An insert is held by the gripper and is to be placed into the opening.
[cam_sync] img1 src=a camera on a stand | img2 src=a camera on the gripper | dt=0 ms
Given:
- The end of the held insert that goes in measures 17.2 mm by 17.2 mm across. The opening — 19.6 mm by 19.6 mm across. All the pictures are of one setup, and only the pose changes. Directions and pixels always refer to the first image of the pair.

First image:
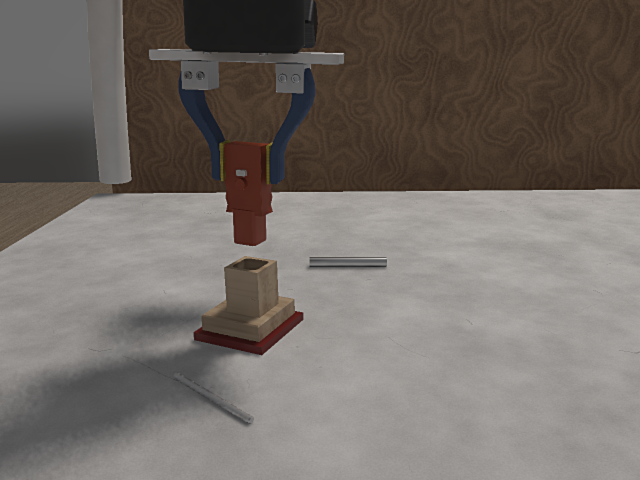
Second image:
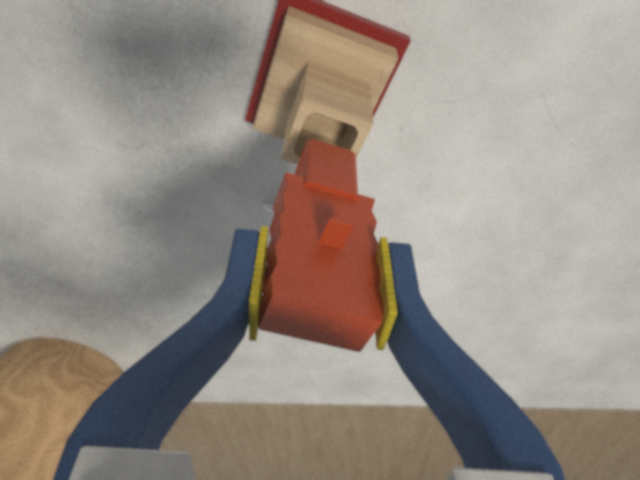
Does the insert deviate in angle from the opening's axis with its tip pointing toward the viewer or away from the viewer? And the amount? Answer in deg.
0.2° away
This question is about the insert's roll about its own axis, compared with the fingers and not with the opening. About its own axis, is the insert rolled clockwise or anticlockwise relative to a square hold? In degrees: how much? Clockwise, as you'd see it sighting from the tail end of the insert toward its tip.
12.9° clockwise
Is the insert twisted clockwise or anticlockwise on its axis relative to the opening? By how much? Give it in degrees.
0.8° anticlockwise
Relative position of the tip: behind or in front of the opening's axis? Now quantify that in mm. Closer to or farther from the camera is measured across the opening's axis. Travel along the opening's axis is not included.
0.8 mm behind
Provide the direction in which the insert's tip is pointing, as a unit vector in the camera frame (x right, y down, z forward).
[0.00, 0.95, 0.31]
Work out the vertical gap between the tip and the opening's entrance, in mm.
15.8

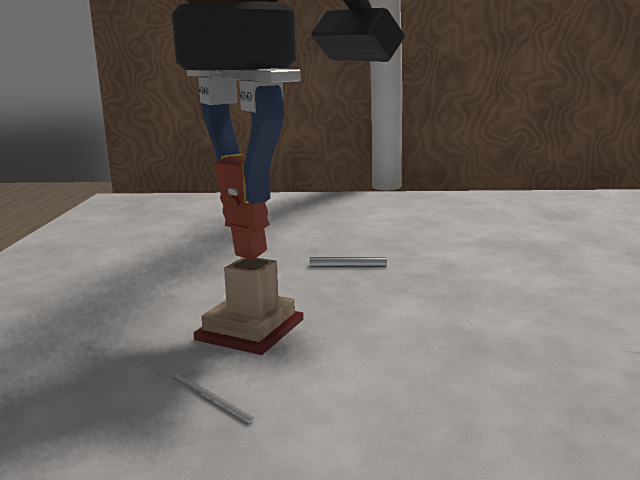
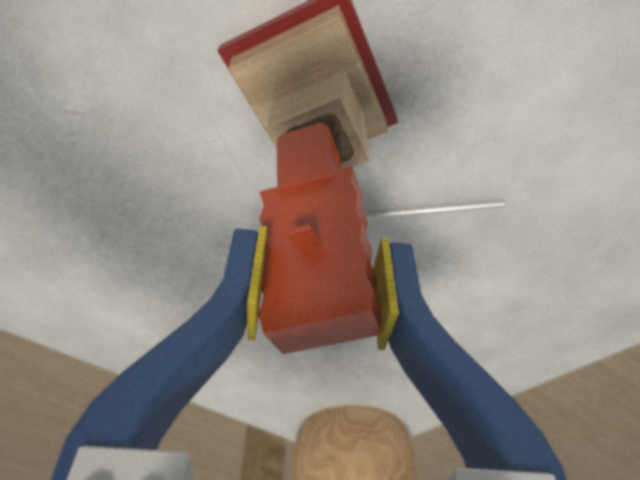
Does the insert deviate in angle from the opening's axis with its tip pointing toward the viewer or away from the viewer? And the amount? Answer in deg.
8.9° away
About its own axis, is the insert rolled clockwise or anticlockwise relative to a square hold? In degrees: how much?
23.4° anticlockwise
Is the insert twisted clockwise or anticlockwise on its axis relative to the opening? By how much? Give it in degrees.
7.4° clockwise
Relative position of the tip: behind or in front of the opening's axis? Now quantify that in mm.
4.7 mm behind
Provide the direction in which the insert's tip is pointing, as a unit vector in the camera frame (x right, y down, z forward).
[0.08, 0.89, 0.45]
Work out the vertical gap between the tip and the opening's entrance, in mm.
6.8
